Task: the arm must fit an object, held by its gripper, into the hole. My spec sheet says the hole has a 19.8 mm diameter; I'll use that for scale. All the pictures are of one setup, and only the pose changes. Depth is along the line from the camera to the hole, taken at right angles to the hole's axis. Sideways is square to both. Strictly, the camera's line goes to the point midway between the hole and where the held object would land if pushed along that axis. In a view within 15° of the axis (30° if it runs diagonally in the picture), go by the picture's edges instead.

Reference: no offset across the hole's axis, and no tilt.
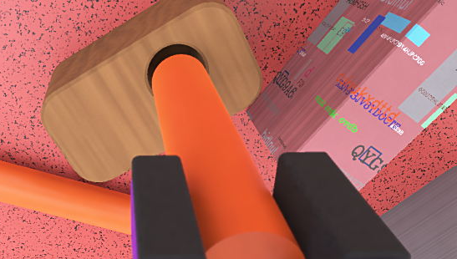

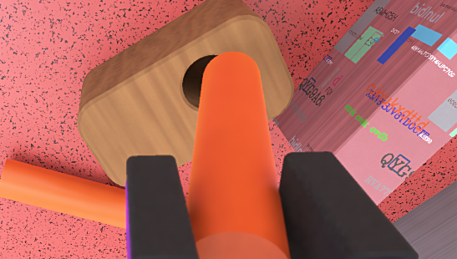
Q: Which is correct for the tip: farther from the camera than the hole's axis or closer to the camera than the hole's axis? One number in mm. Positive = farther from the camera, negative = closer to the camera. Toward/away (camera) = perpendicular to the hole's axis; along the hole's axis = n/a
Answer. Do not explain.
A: -3.1
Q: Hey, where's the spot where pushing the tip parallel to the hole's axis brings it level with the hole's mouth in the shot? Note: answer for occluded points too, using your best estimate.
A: (223, 67)

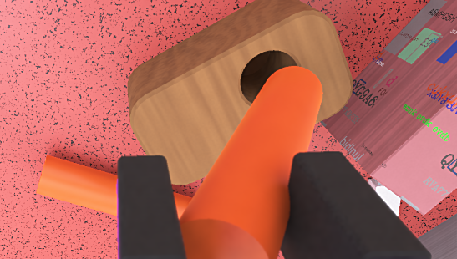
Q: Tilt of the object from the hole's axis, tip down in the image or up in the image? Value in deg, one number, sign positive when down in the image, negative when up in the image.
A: 1
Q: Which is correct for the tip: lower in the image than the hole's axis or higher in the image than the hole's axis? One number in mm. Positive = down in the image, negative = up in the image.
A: -0.6
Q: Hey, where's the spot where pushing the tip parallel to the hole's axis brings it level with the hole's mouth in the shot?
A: (276, 78)

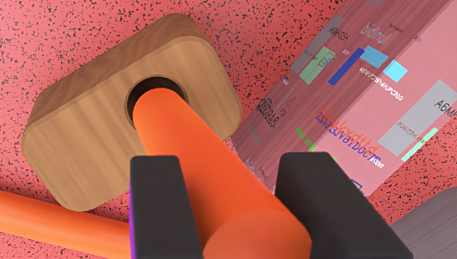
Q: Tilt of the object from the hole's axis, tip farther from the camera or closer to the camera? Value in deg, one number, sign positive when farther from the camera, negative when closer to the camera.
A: 6
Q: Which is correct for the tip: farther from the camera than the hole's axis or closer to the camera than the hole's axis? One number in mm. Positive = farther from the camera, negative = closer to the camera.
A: 2.1
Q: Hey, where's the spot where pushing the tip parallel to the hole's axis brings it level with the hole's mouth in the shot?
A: (158, 111)

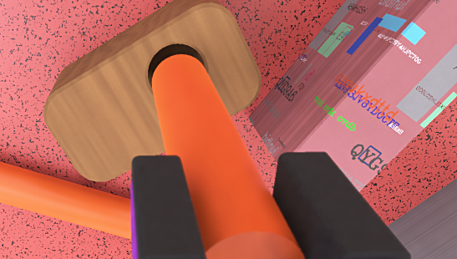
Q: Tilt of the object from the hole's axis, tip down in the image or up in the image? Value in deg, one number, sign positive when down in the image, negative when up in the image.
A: -3
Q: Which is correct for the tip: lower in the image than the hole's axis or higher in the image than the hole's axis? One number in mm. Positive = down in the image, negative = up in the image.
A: -0.2
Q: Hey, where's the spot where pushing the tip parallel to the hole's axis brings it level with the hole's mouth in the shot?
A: (176, 73)

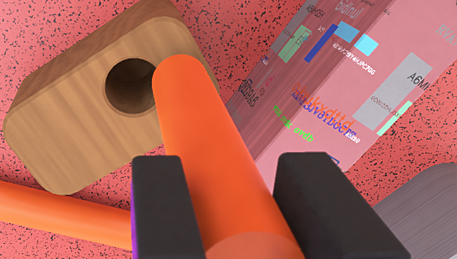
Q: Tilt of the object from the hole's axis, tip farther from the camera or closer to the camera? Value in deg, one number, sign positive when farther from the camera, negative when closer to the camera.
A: 0
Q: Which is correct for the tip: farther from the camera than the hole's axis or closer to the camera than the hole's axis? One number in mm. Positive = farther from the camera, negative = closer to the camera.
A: -0.4
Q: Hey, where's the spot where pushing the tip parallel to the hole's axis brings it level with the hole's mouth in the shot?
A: (177, 75)

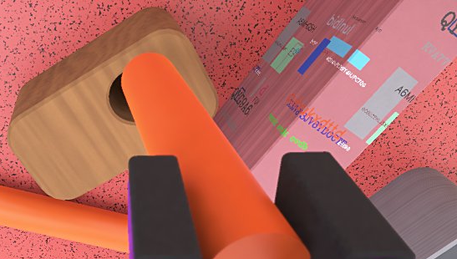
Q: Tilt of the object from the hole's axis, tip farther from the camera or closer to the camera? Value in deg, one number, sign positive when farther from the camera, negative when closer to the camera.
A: -1
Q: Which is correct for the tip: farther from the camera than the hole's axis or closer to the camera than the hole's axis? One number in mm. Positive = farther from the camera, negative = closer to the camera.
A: -8.5
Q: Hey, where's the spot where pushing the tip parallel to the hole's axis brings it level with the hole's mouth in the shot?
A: (144, 69)

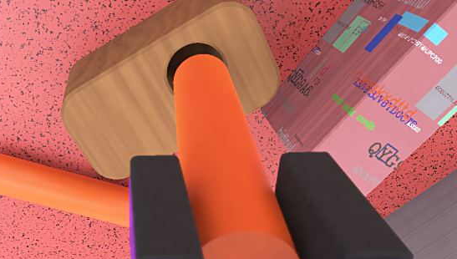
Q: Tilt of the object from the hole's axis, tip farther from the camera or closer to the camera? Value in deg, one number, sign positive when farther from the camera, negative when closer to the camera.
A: 2
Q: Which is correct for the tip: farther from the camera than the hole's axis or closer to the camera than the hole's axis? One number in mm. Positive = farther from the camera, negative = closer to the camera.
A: -0.4
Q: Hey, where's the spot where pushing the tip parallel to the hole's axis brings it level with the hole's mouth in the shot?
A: (196, 71)
